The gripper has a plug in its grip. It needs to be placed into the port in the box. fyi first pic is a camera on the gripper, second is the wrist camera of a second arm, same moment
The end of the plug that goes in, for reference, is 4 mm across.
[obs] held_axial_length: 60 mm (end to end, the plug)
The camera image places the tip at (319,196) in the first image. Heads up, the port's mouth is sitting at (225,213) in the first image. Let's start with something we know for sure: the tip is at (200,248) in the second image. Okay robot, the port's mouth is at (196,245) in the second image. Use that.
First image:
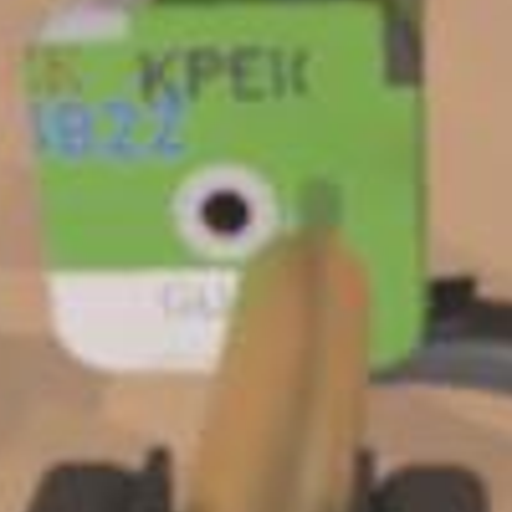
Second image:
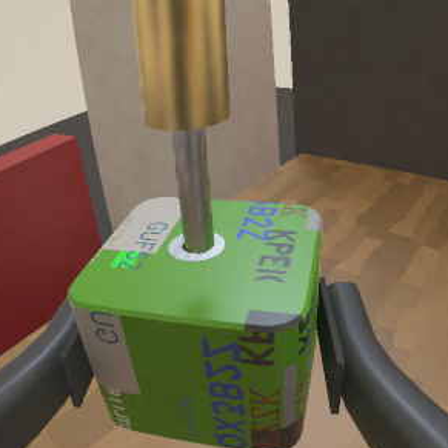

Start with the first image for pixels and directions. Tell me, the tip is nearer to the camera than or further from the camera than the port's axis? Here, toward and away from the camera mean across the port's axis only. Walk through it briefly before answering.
The first image: tip at (319,196), port at (225,213)
The second image: tip at (200,248), port at (196,245)
Let g be the gap along the axis, d the offset away from the first image's camera, and s the offset to the right in the first image
s ≈ 7.5 mm
In the first image it looks -3.4 mm out along the axis: 0.42 g + 0.91 d - 0.06 s = -3.4
In the second image it looks -0.4 mm out along the axis: 0.85 g + 0.3 d - 0.43 s = -0.4
Solving: g = 5.3 mm, d = -5.7 mm
Answer: Nearer
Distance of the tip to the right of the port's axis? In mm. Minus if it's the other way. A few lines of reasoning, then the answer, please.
Tip at (319,196), port at (225,213)
Gap along the axis ≈ 5.2 mm
Pushed straight in, it lands at (323,172)
Its miss has a component of 86.3 px to the right
Scale that way ≈ 11.56 px/mm
Offset = 86.3 / 11.56 = 7.5 mm
Answer: 7.5
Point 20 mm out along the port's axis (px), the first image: (195,319)
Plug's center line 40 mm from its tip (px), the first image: (279,458)
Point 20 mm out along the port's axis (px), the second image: (183,121)
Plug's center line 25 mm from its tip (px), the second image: (182,58)
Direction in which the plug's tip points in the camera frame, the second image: [0.03, 0.85, 0.53]
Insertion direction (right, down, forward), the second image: [0.03, 0.85, 0.53]
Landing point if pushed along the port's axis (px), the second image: (203,280)
